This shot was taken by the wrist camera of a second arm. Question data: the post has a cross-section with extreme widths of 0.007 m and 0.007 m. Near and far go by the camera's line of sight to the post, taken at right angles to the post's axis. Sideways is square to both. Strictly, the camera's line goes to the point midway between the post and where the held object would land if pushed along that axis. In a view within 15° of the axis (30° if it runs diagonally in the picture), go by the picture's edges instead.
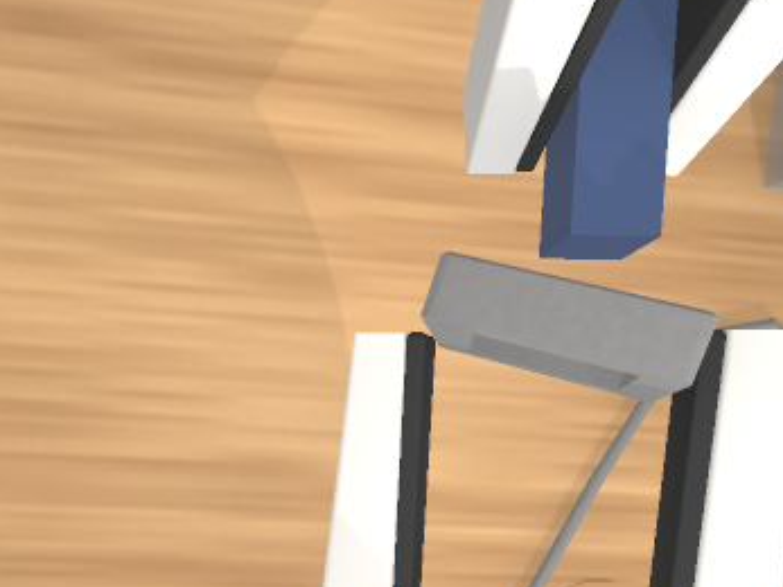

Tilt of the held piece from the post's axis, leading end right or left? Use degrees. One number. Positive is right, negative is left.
16
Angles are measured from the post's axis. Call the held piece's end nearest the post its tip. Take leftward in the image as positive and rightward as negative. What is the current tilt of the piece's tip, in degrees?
-16°
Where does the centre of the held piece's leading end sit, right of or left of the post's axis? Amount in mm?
Left, 2.0 mm
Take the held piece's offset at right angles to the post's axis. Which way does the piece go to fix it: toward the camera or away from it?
Away from the camera, 2.4 mm.
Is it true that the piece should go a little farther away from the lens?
Yes
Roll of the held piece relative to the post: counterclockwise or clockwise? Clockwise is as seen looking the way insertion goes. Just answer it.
Counterclockwise
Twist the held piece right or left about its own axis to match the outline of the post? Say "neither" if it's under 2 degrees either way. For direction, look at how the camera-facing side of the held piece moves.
Right
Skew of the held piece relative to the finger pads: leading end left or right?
Right
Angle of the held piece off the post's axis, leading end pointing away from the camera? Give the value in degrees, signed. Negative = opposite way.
-1
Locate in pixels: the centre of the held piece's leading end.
x=566, y=303
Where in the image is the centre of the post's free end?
x=596, y=248
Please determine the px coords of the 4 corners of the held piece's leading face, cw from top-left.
x=440, y=248, x=723, y=313, x=670, y=349, x=456, y=297
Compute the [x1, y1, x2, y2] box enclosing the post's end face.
[538, 234, 661, 260]
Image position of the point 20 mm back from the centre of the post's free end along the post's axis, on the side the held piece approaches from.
x=580, y=490
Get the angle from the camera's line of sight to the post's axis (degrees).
75 degrees
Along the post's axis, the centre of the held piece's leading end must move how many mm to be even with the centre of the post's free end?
4.9 mm
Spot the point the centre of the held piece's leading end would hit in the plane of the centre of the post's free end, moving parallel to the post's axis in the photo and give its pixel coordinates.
x=570, y=242
